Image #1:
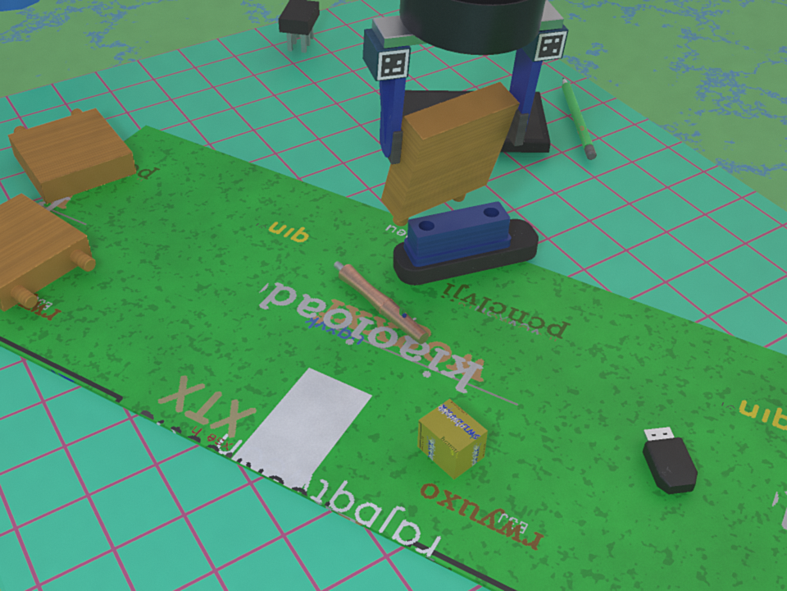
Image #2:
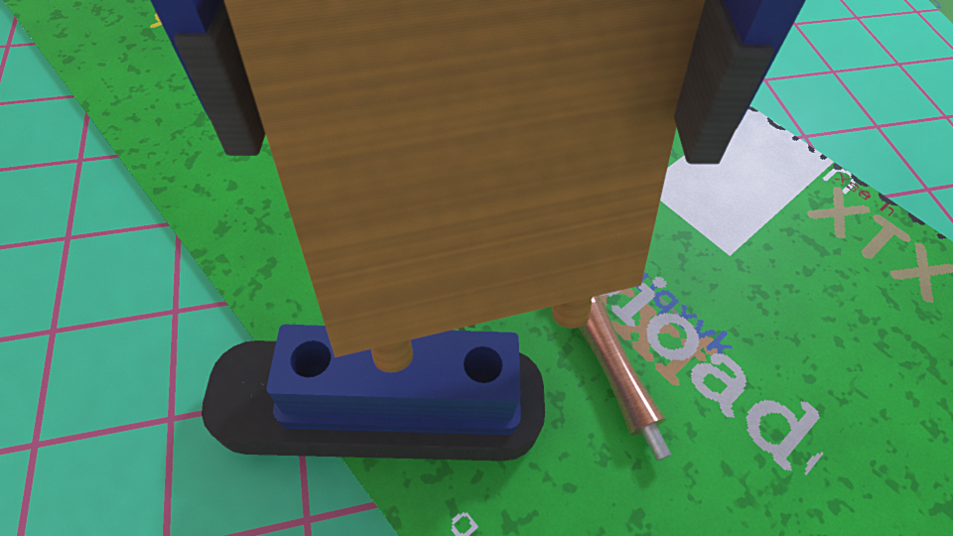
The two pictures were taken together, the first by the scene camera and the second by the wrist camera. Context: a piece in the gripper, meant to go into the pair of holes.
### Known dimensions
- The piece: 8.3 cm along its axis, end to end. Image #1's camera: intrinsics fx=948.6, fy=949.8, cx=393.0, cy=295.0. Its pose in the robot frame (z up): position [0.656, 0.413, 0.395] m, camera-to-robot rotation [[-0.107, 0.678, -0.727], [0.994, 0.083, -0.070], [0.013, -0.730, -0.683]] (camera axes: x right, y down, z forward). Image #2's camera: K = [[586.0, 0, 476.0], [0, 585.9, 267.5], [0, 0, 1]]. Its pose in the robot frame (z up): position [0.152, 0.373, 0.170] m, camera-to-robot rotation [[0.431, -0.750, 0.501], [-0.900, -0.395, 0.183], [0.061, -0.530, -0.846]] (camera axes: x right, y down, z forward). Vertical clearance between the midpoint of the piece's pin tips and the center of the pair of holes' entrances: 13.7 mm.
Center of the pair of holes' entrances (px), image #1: (459,219)
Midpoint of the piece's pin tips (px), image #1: (429,208)
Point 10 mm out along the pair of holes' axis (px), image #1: (460,205)
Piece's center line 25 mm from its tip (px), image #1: (438,181)
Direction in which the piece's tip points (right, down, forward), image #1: [-0.18, 0.55, 0.81]
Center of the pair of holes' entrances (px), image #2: (397,361)
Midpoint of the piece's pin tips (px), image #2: (484,336)
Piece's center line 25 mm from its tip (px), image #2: (482,255)
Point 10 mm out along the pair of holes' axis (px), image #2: (395,344)
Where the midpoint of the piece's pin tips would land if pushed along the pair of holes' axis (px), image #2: (480,360)
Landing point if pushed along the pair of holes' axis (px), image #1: (428,226)

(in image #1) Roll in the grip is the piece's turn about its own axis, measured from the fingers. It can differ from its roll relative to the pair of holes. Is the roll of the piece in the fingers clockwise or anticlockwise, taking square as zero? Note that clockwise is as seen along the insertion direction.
Anticlockwise

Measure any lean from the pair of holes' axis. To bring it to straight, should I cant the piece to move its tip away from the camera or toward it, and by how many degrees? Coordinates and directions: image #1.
Tip toward the camera, 11.8°

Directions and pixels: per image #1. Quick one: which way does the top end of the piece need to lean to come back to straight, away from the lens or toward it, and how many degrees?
Away from the lens, 11.8°

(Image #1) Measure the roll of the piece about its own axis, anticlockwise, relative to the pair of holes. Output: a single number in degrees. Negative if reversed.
16.3

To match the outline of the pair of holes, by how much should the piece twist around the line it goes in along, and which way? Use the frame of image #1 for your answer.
Clockwise, 16.3°.

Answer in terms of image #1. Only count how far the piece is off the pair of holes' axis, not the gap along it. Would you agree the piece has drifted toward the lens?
Yes

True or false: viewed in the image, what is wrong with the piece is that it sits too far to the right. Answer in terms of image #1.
False

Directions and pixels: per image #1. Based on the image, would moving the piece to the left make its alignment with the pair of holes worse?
Yes
